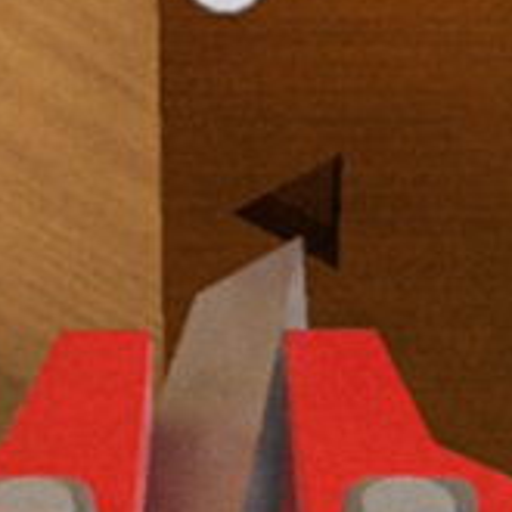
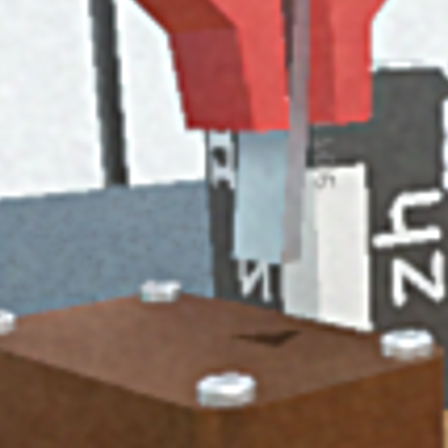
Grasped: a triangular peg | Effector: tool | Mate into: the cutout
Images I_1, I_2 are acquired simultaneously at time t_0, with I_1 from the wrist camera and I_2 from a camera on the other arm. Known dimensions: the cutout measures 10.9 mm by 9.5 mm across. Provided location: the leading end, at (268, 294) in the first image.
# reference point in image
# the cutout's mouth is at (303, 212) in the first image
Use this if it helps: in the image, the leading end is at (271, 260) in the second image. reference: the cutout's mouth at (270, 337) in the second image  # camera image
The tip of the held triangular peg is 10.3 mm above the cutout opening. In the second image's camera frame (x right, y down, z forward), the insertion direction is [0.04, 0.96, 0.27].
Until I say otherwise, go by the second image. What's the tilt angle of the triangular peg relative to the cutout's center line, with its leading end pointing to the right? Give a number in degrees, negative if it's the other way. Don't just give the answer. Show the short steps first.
Leading end at (271, 260)
30 mm back along its center line: (282, 48)
If it were straight, that would be at (260, 47)
The difference has a component of 22.3 px to the right
At about 7.15 px/mm, that's 22.3 / 7.15 = 3.1 mm
Its back end leans asin(3.1 / 30) = 6° that way, so its leading end points to the left
=> -6
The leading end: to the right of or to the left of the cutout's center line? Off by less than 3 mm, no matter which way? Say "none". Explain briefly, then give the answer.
Leading end at (271, 260), cutout at (270, 337)
Gap along the axis ≈ 10.3 mm
Pushed straight in, it lands at (274, 330)
Its miss has a component of 5.2 px to the right
Scale that way ≈ 6.9 px/mm
Offset = 5.2 / 6.9 = 0.8 mm
=> none
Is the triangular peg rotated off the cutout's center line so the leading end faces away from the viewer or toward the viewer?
toward
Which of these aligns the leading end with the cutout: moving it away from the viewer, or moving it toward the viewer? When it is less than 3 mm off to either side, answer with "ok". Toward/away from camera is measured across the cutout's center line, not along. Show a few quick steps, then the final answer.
The second image: leading end at (271, 260), cutout at (270, 337)
The first image: leading end at (268, 294), cutout at (303, 212)
Let g be the gap along the axis, d the offset away from the second image's camera, and s the offset to the right in the second image
s ≈ 0.7 mm
In the second image it looks 11.1 mm out along the axis: 0.97 g + 0.22 d = 11.1
In the first image it looks -3.8 mm across the axis (right is positive): -0.74 d - 0.67 s = -3.8
Solving: g = 10.4 mm, d = 4.5 mm
=> toward
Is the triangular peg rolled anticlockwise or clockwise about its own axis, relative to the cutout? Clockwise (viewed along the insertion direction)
anticlockwise
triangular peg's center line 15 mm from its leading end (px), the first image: (246, 382)
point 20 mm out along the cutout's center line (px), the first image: (319, 311)
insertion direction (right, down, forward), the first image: [0.00, -0.36, 0.93]
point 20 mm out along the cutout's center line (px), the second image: (263, 198)
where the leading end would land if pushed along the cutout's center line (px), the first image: (264, 245)
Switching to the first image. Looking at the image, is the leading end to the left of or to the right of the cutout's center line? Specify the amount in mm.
3.7 mm left
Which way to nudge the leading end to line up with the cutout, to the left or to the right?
right
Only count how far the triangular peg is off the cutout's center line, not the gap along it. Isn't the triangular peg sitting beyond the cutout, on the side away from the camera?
Yes
